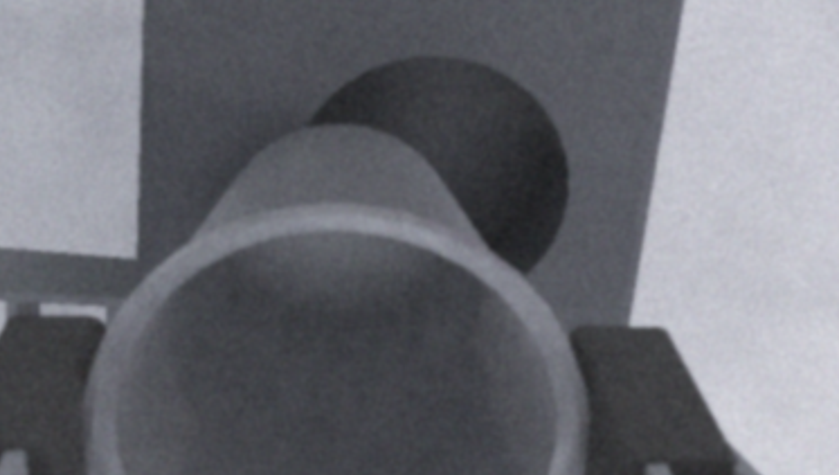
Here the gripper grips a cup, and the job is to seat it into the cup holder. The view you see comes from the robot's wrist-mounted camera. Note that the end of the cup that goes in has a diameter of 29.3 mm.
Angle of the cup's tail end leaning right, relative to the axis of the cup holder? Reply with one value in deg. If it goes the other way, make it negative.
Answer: 0
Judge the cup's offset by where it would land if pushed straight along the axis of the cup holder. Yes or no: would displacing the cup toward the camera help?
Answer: Yes
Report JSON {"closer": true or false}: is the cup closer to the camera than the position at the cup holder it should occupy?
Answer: {"closer": false}
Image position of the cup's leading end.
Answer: (338, 233)
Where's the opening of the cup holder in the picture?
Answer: (429, 189)
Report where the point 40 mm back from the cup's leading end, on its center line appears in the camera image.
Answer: (335, 441)
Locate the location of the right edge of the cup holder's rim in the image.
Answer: (569, 178)
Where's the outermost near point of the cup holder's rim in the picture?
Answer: (420, 56)
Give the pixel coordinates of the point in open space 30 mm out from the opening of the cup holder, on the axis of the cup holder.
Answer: (453, 319)
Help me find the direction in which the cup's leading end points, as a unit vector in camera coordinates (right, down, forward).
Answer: [0.01, -0.27, 0.96]
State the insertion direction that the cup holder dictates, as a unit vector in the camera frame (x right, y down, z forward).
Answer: [0.01, -0.27, 0.96]
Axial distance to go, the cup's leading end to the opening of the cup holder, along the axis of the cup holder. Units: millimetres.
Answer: 0.6 mm
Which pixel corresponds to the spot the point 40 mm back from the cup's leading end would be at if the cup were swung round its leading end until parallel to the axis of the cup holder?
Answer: (335, 441)
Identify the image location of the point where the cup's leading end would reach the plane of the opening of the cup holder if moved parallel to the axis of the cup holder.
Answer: (338, 230)
